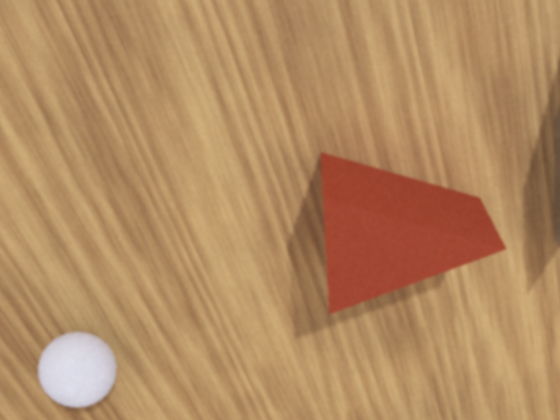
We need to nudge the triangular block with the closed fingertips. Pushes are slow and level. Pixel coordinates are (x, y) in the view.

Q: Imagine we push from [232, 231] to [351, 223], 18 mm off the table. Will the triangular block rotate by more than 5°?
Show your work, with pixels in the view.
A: In the view, it goes mostly right.
The center of mass is at [380, 228]. Projected to the push's height, it's at [379, 223].
The push's line passes through the center of mass.
Pushing right, through the center of mass, slides it with almost no turn.
Answer: No.
